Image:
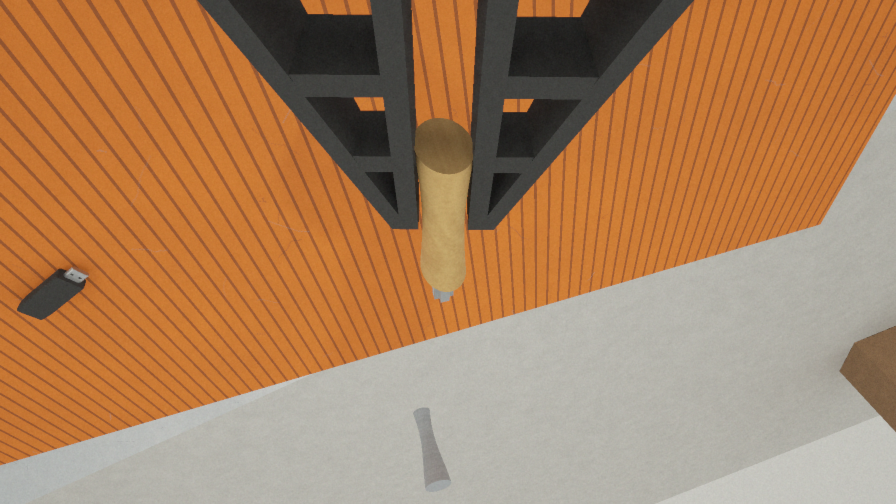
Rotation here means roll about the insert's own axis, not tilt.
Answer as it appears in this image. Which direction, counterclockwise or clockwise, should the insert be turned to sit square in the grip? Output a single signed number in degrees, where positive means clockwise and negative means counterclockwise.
14

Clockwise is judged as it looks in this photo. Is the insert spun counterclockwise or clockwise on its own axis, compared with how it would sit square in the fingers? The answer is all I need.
counterclockwise
